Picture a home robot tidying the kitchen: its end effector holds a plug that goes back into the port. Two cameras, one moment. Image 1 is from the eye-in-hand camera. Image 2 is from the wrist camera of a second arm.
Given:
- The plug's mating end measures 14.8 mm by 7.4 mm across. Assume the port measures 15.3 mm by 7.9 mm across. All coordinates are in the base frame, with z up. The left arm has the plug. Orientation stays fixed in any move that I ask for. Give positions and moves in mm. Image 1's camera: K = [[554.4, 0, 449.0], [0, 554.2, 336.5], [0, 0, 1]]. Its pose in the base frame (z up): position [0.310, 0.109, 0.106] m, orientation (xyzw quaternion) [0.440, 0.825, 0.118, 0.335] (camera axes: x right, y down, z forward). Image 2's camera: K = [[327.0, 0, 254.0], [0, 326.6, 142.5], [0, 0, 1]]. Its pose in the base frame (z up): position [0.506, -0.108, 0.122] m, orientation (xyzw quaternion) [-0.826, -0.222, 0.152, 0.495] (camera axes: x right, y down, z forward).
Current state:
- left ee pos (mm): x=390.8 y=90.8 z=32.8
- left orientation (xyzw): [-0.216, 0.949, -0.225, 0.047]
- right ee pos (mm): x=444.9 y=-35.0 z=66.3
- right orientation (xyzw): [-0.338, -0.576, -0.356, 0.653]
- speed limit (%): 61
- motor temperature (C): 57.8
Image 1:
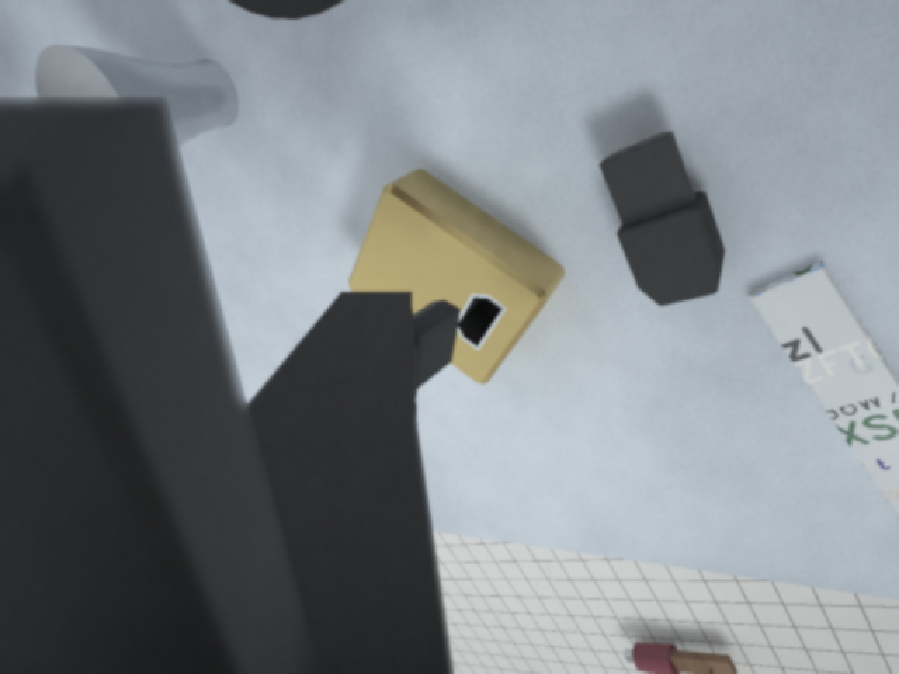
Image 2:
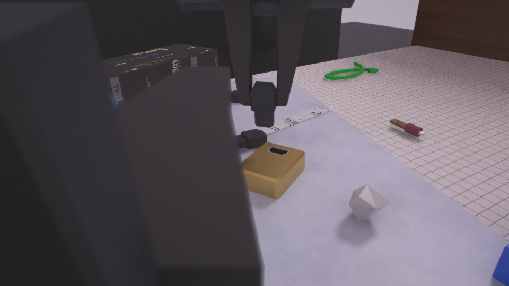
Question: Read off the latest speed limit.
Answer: 61%
